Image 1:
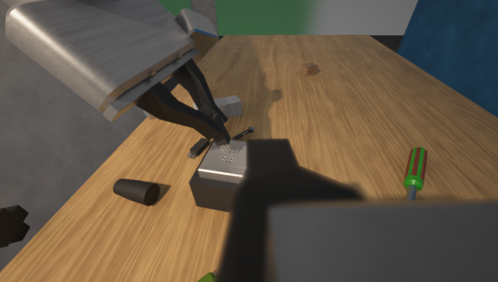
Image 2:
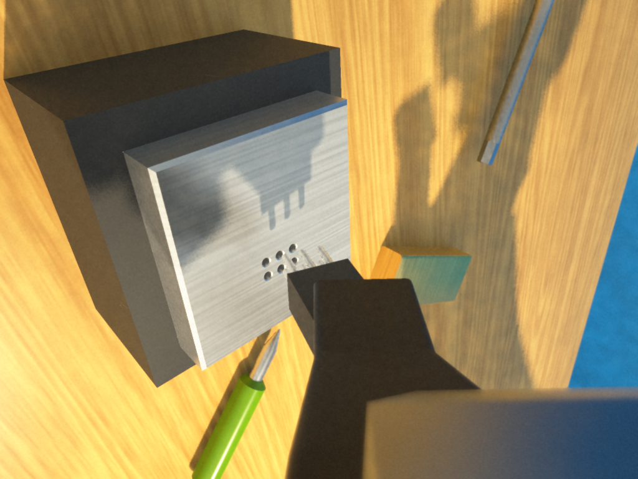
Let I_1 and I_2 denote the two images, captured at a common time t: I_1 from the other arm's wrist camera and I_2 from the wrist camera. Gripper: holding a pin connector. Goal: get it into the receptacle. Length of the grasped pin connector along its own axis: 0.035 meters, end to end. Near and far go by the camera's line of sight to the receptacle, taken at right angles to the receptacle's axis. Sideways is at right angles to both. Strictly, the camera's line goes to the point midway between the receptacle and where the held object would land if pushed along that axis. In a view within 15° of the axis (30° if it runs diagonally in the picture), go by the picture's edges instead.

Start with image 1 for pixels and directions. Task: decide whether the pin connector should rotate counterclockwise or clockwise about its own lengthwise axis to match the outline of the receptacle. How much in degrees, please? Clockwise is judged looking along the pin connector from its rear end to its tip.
counterclockwise, 2°
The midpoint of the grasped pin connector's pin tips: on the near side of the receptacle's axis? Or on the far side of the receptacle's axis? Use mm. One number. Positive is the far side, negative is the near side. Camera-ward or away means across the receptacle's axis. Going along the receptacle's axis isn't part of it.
4.8
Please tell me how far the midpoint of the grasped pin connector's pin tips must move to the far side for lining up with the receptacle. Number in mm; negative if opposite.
-4.8
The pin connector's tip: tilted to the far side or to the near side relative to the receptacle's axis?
near side
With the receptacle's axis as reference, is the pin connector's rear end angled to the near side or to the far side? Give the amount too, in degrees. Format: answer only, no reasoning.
far side, 7°
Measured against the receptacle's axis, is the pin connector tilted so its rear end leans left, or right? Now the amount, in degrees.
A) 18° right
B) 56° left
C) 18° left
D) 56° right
C
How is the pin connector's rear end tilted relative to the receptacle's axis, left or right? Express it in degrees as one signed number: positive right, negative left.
-18
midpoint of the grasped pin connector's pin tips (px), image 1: (227, 149)
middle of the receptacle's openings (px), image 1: (227, 159)
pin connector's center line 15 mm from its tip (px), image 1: (220, 136)
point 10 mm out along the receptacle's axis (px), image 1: (226, 151)
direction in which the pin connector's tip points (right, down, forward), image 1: [0.36, 0.76, 0.54]
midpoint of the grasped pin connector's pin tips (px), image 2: (302, 259)
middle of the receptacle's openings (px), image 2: (280, 261)
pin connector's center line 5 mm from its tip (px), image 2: (312, 274)
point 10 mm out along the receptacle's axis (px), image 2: (311, 283)
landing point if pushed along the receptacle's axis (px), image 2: (276, 243)
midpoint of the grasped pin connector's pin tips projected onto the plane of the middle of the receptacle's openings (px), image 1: (228, 155)
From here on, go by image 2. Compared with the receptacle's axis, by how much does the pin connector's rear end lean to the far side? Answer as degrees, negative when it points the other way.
-12
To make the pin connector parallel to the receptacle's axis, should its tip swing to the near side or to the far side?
near side
